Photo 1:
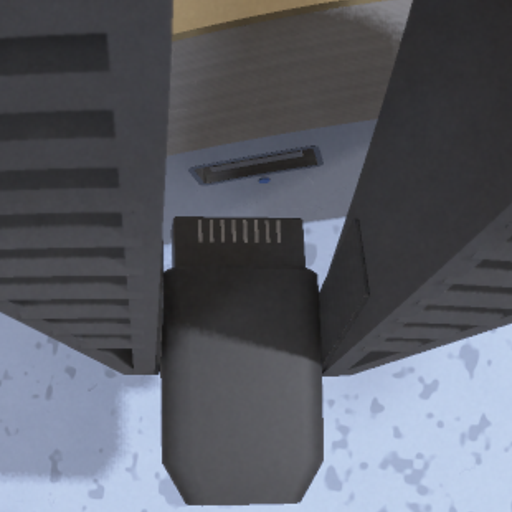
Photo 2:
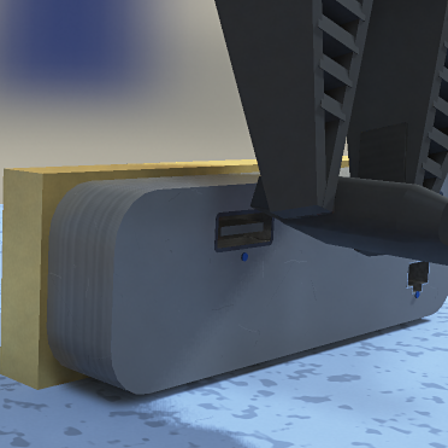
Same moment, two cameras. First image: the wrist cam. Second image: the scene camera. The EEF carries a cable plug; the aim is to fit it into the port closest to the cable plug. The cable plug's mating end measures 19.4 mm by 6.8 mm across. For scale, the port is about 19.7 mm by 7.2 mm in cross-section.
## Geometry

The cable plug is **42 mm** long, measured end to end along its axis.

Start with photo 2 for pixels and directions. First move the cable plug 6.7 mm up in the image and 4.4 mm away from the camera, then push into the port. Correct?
No. That move goes the wrong way. Tilt the cable plug's rear end 4° away from the camera, pivoting on its tip. Turn it 20° counterclockwise, as seen from its rear end. Shift the cable plug 6.7 mm down in the image and 4.4 mm away from the camera. Then guide it straight in.
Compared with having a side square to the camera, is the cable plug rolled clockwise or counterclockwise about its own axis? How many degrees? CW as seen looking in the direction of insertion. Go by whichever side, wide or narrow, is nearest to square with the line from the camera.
Clockwise, 12°
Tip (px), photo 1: (235,223)
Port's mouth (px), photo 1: (256,166)
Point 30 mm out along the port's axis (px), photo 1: (279,344)
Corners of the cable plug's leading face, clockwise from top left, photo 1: (173,216), (303,217), (293,231), (171,229)
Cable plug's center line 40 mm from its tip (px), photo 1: (242,491)
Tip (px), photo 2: (281,204)
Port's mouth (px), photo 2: (245,229)
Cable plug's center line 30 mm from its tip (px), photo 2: (405,222)
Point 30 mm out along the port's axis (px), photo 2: (362,248)
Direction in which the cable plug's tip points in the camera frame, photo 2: [-0.59, -0.13, 0.80]
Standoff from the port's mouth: 11.8 mm
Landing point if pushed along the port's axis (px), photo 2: (237,198)
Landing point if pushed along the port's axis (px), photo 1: (226,153)
